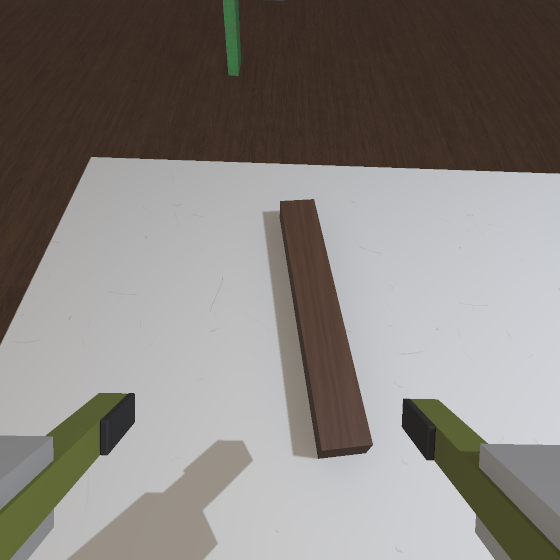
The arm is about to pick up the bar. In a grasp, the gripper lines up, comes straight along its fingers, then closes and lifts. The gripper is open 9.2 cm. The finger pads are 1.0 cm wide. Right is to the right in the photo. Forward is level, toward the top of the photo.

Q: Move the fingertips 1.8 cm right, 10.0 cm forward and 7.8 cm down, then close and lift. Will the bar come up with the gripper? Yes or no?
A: Yes

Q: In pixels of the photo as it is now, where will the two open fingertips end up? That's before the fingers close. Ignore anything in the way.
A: (228, 294) and (368, 297)
